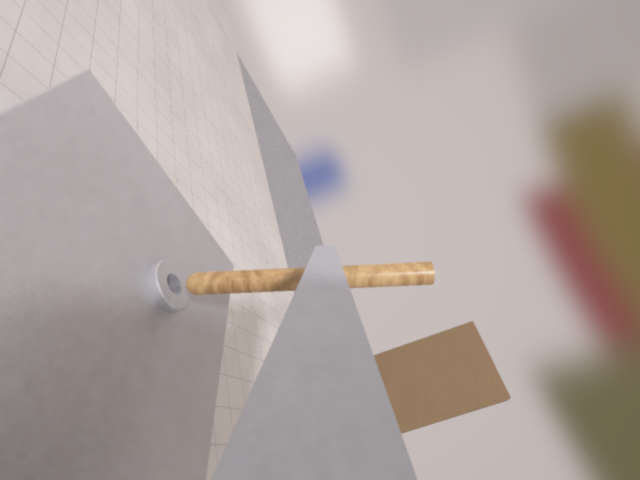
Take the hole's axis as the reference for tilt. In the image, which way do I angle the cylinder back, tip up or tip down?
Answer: Tip down
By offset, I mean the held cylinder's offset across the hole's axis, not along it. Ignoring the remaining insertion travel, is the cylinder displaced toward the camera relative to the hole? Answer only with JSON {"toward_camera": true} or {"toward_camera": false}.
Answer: {"toward_camera": true}
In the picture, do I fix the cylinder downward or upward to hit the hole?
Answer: Fix it upward in the picture.
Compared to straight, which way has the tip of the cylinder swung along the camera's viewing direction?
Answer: Toward the camera
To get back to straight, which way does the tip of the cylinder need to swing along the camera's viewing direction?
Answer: Away from the camera
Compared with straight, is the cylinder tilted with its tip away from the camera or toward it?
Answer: It's tilted with its tip toward the camera.
